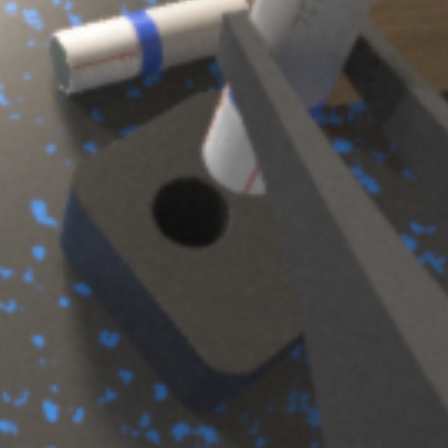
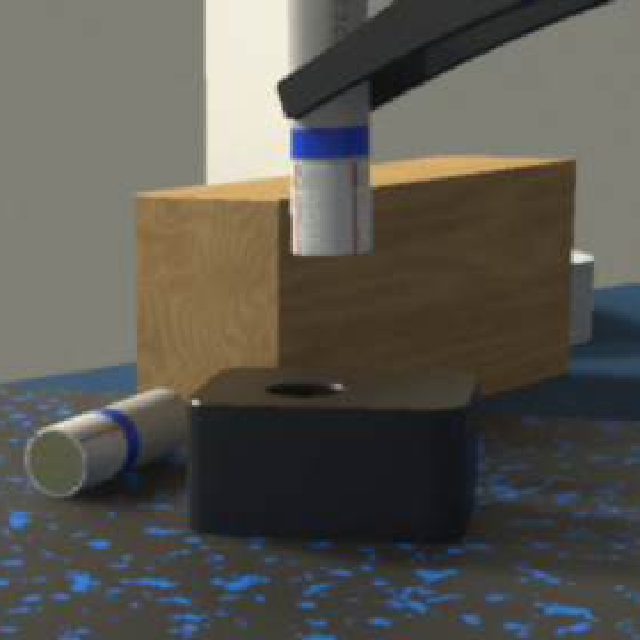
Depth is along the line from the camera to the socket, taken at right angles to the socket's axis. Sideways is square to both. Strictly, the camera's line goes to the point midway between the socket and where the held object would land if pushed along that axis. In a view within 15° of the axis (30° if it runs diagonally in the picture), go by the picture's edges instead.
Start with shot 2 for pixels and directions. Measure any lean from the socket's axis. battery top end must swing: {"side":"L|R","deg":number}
{"side":"R","deg":2}
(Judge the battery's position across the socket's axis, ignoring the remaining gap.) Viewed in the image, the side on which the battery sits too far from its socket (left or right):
Right
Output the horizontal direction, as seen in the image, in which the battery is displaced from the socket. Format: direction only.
right
